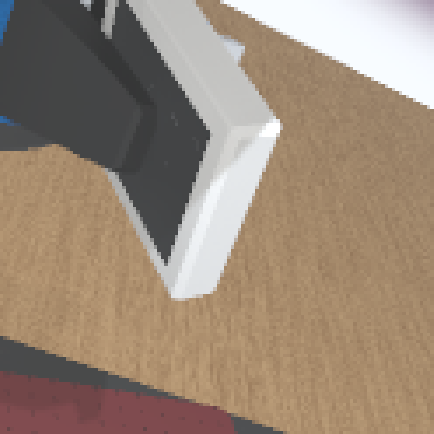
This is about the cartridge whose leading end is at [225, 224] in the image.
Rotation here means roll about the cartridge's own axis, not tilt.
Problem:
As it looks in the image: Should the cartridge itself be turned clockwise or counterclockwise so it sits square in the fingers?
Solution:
clockwise

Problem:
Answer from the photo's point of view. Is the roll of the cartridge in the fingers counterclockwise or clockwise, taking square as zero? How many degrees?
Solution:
18° counterclockwise

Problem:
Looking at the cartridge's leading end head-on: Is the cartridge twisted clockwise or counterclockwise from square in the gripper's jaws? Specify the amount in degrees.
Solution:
18° counterclockwise

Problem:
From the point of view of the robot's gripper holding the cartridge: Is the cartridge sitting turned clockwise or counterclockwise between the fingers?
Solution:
clockwise
